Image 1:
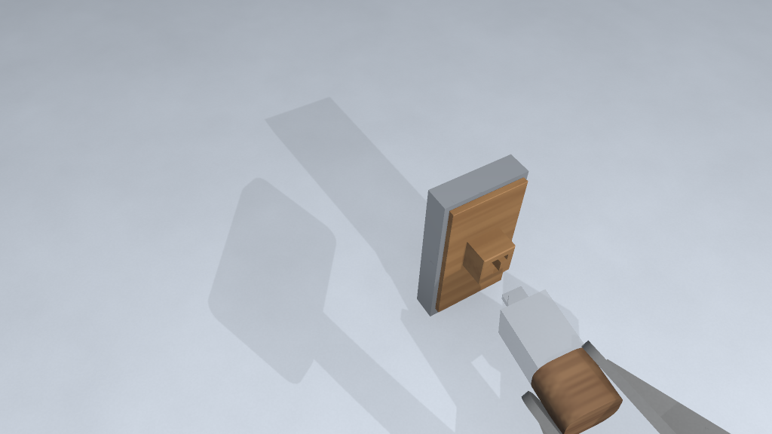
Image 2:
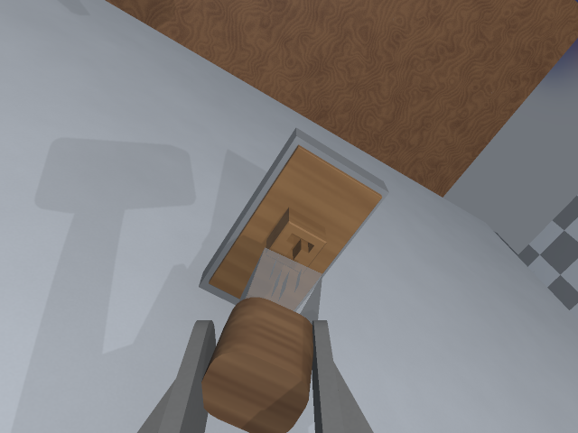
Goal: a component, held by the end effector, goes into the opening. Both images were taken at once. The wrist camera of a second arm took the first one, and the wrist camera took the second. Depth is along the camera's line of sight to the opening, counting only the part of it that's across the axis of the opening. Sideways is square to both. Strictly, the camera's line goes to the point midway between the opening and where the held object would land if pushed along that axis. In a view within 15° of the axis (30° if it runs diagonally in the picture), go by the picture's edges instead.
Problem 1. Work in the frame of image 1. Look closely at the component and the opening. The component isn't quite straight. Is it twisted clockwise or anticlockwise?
anticlockwise

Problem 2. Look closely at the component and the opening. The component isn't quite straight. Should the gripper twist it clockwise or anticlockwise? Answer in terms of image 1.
clockwise

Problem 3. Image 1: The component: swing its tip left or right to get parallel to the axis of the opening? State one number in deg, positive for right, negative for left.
-7

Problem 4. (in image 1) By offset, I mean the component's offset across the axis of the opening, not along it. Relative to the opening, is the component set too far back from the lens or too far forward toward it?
Too far back from the lens, 1.1 mm.

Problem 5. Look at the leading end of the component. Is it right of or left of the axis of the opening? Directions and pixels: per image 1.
Left

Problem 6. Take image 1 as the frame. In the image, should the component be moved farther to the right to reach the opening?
Yes
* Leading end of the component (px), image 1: (510, 295)
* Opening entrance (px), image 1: (497, 265)
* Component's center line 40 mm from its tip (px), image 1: (575, 392)
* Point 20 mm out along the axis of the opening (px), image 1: (532, 305)
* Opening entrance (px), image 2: (296, 249)
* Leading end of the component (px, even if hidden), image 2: (284, 272)
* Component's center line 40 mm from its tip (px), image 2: (261, 363)
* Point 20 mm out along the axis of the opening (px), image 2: (297, 285)
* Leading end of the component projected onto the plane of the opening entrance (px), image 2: (284, 251)
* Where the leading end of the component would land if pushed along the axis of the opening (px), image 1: (491, 272)

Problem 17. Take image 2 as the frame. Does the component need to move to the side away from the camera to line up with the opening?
No

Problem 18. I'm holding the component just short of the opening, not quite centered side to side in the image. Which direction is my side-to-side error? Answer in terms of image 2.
Leftward.

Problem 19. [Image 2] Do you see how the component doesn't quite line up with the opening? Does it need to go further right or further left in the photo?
It needs to go further right.
